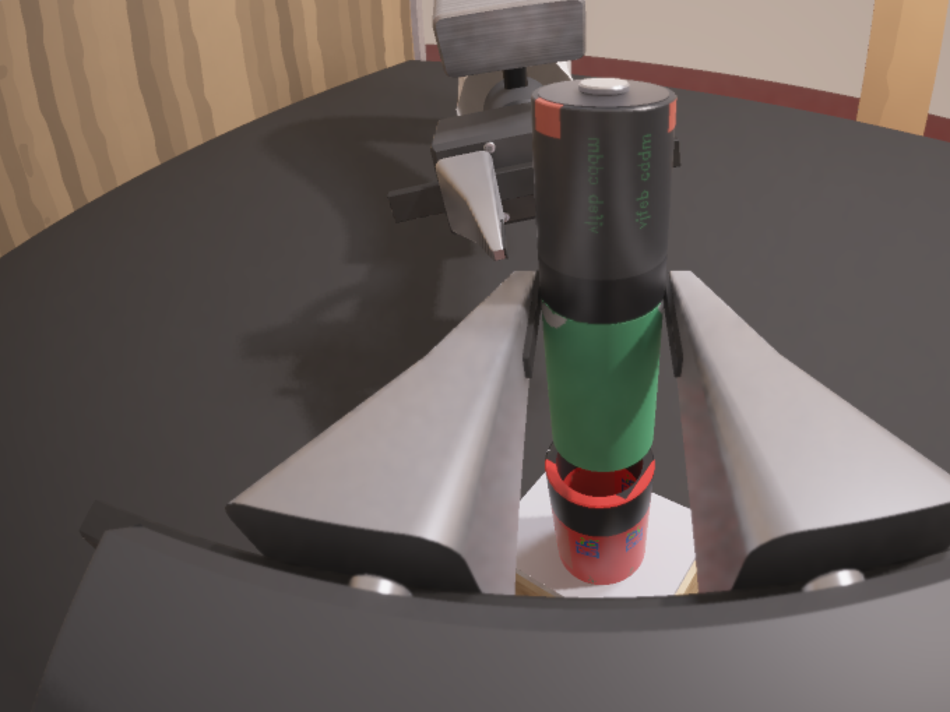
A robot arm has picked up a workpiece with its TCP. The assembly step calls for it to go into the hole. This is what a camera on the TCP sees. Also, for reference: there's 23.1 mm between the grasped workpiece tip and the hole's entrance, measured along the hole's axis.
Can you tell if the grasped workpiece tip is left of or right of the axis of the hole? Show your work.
Tip at [602, 434], hole at [599, 461]
Gap along the axis ≈ 23.1 mm
Pushed straight in, it lands at [603, 492]
Its miss has a component of 3.7 px right
Scale that way ≈ 4.1 px/mm
Offset = 3.7 / 4.1 = 0.9 mm
So: right

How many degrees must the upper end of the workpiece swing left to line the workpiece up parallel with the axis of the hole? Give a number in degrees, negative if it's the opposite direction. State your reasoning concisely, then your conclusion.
Tip at [602, 434]
50 mm back along its center line: [602, 216]
If it were straight, that would be at [601, 226]
The difference has a component of 1.6 px right
At about 6.47 px/mm, that's 1.6 / 6.47 = 0.2 mm
Its upper end leans asin(0.2 / 50) = 0° that way
So: 0

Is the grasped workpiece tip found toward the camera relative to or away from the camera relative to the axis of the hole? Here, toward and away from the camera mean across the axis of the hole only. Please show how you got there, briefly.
Tip at [602, 434], hole at [599, 461]
Gap along the axis ≈ 23.1 mm
Pushed straight in, it lands at [603, 492]
Its miss has a component of 31.0 px toward the camera
Scale that way ≈ 3.3 px/mm
Offset = 31.0 / 3.3 = 9.4 mm
So: toward

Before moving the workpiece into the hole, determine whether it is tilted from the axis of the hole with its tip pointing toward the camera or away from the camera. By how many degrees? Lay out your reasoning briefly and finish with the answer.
If it were straight, the workpiece would be seen about 38° from end-on
It's seen about 42° from end-on
Its upper end leans 42 - 38 = 4° away from the camera, so its tip points toward the camera
So: 4° toward
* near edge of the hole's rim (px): [600, 497]
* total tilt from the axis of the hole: 4°
